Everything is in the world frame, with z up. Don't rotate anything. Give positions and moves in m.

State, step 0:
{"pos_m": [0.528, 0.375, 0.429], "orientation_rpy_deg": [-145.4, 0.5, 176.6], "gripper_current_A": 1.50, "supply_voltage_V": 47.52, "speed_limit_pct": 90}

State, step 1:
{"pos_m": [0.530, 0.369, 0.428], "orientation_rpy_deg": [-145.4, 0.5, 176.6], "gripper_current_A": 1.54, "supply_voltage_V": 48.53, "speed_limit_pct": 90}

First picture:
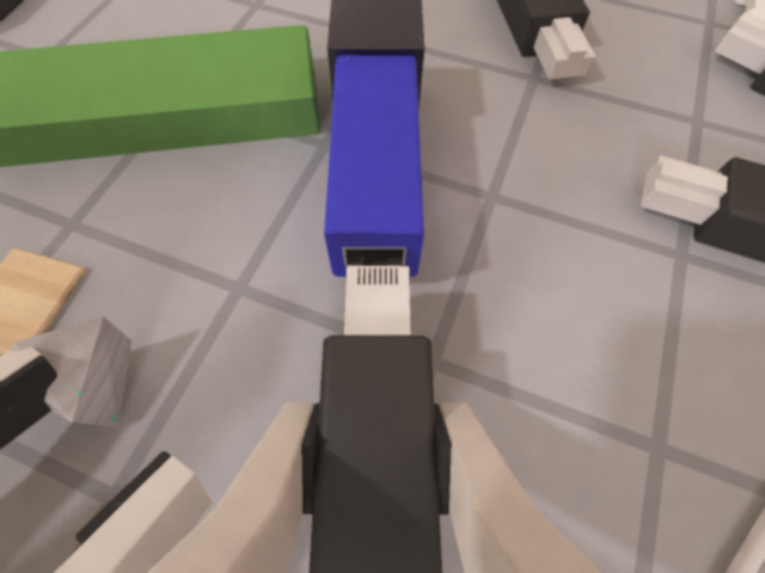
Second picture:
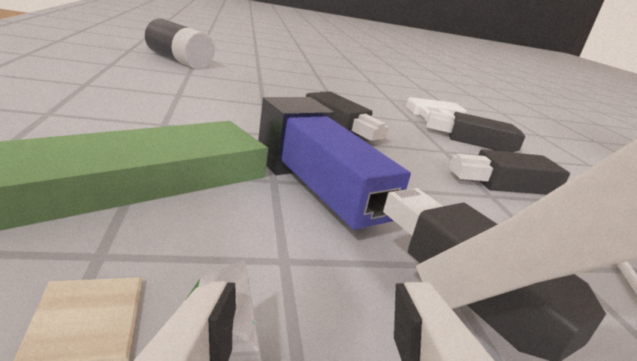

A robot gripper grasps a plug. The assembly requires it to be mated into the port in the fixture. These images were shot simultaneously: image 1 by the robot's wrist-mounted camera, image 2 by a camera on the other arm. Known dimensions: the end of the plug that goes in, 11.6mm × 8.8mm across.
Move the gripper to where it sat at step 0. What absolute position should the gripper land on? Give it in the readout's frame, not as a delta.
[0.528, 0.375, 0.429]
